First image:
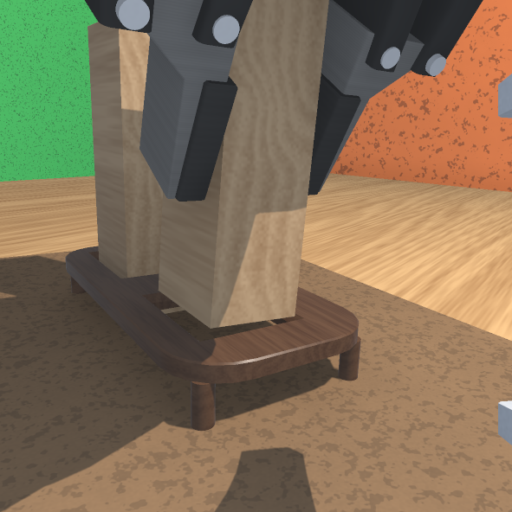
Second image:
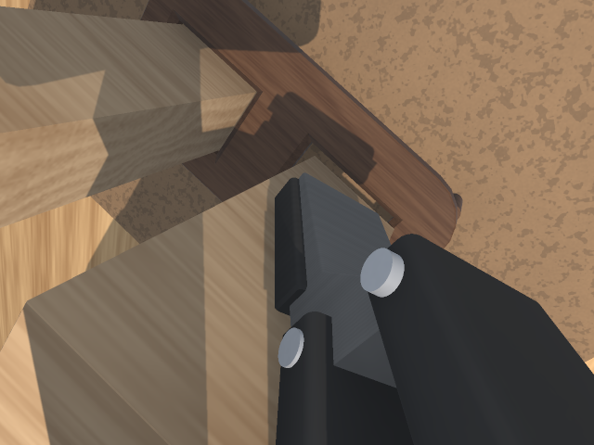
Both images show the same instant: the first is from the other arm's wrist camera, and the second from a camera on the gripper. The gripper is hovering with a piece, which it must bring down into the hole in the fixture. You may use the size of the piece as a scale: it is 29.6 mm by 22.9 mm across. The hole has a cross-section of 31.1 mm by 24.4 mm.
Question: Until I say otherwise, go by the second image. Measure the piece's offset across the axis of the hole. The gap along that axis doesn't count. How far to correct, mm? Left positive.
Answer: 2.1 mm
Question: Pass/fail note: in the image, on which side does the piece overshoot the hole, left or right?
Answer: Right
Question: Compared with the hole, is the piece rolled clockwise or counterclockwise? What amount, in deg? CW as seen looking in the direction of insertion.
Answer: 0.0 degrees
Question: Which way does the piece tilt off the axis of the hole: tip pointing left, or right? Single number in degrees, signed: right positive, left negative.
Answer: -2.3
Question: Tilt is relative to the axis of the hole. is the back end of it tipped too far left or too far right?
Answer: right
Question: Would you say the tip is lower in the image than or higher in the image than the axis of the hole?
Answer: Lower
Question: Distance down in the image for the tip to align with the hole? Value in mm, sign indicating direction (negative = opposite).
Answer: -2.0
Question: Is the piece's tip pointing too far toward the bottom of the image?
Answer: Yes
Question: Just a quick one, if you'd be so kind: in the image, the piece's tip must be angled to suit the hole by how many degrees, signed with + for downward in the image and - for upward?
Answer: -2.9°
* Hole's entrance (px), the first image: [219, 306]
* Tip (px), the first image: [224, 303]
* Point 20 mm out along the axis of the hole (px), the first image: [220, 230]
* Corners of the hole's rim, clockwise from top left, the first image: [151, 296], [231, 283], [293, 317], [203, 336]
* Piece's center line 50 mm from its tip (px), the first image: [239, 98]
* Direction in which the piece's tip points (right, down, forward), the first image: [-0.11, 0.97, 0.21]
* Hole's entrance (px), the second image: [323, 210]
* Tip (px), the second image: [328, 220]
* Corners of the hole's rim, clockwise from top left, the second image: [309, 143], [392, 219], [337, 272], [262, 202]
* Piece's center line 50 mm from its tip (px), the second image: [251, 299]
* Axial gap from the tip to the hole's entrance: 1.8 mm
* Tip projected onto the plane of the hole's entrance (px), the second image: [330, 218]
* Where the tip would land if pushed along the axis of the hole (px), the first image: [224, 310]
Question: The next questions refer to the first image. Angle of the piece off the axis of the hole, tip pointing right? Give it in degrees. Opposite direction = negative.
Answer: -3.3
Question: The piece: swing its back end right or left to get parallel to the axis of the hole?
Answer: Left
